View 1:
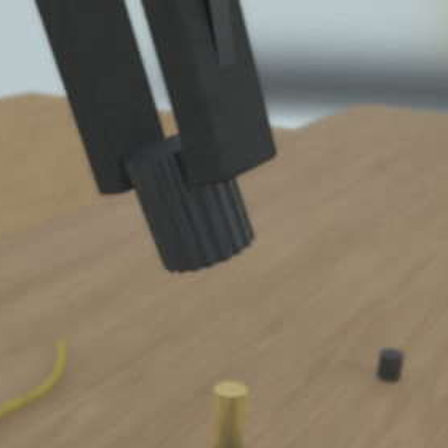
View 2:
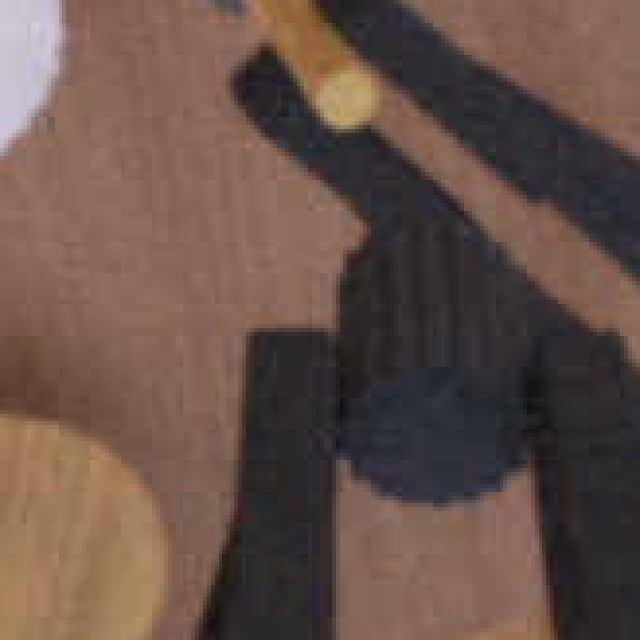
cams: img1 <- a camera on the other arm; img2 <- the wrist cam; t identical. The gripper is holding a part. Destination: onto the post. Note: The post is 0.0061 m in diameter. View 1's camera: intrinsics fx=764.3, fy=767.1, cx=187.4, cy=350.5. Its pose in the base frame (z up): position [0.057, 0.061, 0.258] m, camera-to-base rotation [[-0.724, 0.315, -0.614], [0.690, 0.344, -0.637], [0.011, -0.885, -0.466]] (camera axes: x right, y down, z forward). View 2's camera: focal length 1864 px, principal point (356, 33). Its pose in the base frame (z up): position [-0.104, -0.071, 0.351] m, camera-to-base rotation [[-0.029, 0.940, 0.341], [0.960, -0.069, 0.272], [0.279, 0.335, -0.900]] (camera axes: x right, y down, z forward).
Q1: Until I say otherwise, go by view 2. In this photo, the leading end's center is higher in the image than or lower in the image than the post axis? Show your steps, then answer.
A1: Leading end at (427, 284), post at (346, 99)
Gap along the axis ≈ 28.3 mm
Pushed straight on, it lands at (348, 163)
Its miss has a component of 64.2 px toward the bottom of the picture
Scale that way ≈ 9.29 px/mm
Offset = 64.2 / 9.29 = 6.9 mm
Answer: lower

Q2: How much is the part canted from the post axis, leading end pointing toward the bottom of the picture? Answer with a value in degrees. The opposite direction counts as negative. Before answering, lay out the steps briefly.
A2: Leading end at (427, 284)
10 mm back along its center line: (432, 364)
If it were straight, that would be at (462, 337)
The difference has a component of 27.0 px toward the bottom of the picture
At about 10.88 px/mm, that's 27.0 / 10.88 = 2.5 mm
Its back end leans asin(2.5 / 10) = 14° that way, so its leading end points toward the top of the picture
Answer: -14

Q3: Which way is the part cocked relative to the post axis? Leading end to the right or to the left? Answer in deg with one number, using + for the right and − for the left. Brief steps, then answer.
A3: Leading end at (427, 284)
10 mm back along its center line: (432, 364)
If it were straight, that would be at (462, 337)
The difference has a component of 27.6 px to the left
At about 11.74 px/mm, that's 27.6 / 11.74 = 2.4 mm
Its back end leans asin(2.4 / 10) = 14° that way, so its leading end points to the right
Answer: 14

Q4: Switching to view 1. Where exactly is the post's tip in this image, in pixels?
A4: (230, 389)

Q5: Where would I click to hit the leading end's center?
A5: (209, 251)

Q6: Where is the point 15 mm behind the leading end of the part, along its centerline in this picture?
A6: (178, 164)

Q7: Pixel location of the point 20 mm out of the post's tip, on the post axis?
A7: (234, 288)

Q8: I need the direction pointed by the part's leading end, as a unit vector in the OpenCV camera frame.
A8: [0.33, 0.85, 0.41]

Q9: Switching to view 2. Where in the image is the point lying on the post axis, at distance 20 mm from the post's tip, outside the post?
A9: (400, 175)

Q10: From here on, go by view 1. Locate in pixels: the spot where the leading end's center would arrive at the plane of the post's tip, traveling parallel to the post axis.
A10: (205, 402)
